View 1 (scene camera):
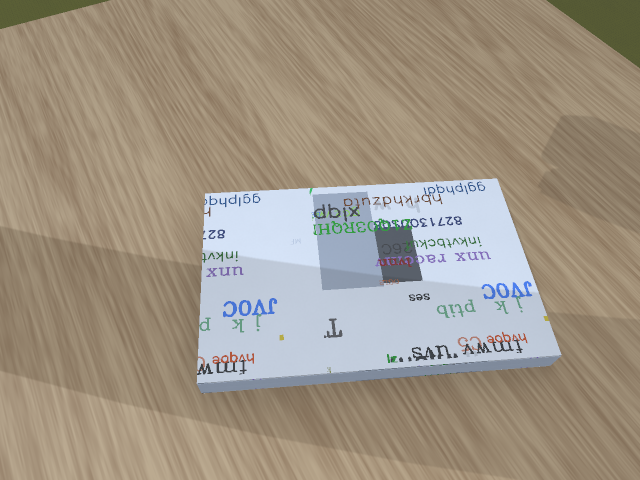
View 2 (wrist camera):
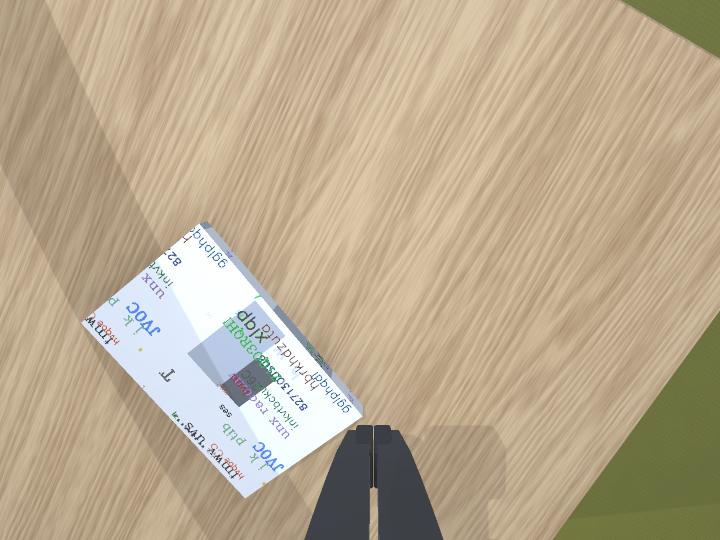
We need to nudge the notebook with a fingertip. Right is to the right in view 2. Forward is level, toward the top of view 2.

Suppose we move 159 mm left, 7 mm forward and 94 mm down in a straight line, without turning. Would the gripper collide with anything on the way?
Yes.
